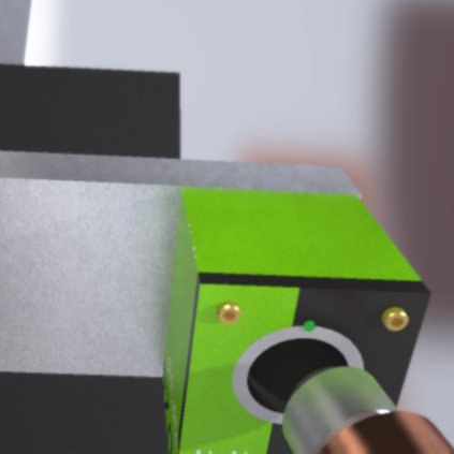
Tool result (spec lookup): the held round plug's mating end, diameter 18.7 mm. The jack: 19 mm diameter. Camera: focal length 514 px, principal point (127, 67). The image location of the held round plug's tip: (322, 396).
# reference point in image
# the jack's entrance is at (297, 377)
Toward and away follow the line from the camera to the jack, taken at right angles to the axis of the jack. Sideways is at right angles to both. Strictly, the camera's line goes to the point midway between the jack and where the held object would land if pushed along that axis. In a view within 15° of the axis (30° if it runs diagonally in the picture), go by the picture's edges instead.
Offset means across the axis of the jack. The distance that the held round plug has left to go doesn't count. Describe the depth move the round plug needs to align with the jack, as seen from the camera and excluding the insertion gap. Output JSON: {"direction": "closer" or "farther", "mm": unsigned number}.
{"direction": "closer", "mm": 1.5}

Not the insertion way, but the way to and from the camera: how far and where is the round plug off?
1.5 mm too far from the camera

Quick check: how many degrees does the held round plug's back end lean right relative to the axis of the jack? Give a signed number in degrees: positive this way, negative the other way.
11

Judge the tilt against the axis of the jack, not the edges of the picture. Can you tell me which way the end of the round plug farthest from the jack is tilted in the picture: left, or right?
Right
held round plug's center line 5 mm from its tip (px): (338, 422)
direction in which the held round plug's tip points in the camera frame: [-0.20, -0.26, 0.95]
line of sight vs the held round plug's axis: 56°
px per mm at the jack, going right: 5.4
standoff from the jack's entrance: 3.7 mm
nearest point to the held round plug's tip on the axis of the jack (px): (304, 395)
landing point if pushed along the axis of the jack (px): (315, 378)
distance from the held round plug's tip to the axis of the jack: 3.3 mm
